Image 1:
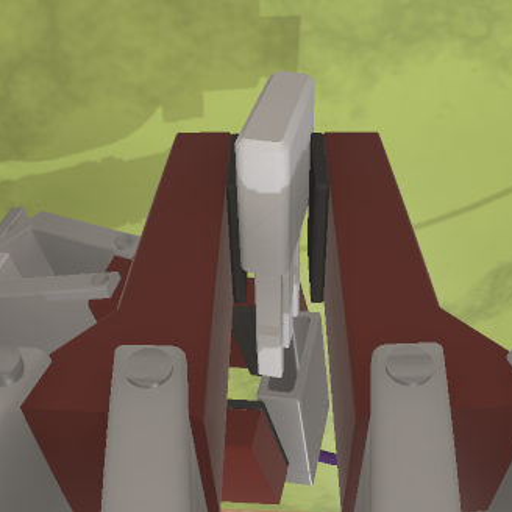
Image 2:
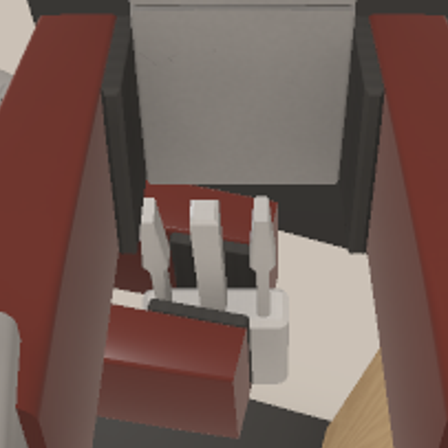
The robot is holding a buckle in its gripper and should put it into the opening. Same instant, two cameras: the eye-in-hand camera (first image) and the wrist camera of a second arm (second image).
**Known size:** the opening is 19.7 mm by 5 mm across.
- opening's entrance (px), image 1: [290, 351]
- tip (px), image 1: [279, 340]
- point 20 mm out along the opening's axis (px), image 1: [278, 277]
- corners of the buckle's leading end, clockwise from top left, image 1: [277, 306], [299, 309], [281, 377], [258, 374]
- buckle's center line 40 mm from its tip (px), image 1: [278, 150]
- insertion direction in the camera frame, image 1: [0.09, 0.80, 0.59]
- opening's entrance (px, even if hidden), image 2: [242, 161]
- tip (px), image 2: [204, 209]
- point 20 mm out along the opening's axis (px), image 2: [242, 261]
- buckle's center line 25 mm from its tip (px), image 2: [214, 304]
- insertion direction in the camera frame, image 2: [0.00, -0.72, -0.70]
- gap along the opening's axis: 9.1 mm
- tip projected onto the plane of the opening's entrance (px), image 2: [201, 161]
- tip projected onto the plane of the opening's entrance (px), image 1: [284, 371]
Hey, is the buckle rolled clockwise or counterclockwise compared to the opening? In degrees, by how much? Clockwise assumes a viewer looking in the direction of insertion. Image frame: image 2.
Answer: counterclockwise, 1°
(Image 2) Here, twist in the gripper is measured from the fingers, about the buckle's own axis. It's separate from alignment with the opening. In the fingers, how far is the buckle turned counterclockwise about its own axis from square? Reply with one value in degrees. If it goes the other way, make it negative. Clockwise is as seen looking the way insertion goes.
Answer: -12
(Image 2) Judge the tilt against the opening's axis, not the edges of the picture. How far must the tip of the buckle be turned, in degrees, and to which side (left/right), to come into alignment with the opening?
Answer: 2 degrees, right
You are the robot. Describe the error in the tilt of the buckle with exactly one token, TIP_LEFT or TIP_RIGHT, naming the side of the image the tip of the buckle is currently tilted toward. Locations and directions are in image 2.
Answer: TIP_LEFT
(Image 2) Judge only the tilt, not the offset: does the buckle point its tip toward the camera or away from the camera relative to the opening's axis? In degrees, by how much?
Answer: toward, 6°
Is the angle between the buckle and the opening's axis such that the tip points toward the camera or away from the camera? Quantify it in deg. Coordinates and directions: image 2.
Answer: toward, 6°
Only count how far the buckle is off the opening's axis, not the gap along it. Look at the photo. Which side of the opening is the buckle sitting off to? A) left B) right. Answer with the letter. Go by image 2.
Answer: A
